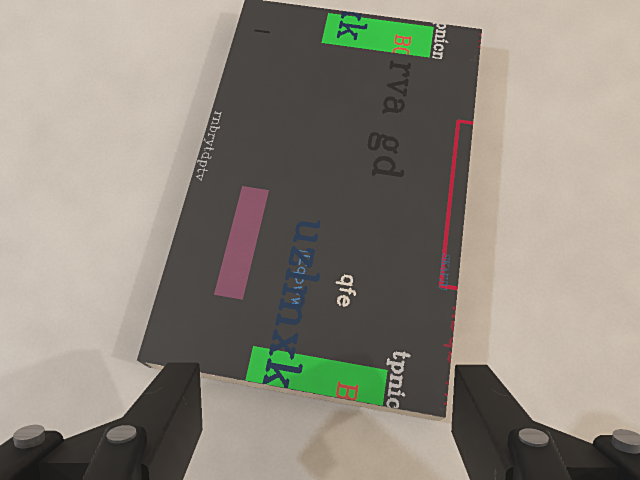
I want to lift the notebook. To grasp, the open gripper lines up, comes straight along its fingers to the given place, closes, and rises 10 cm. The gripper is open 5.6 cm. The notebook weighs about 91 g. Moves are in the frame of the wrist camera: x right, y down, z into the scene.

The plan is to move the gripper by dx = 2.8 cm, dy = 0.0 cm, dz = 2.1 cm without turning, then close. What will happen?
A finger hits the notebook on the way in.
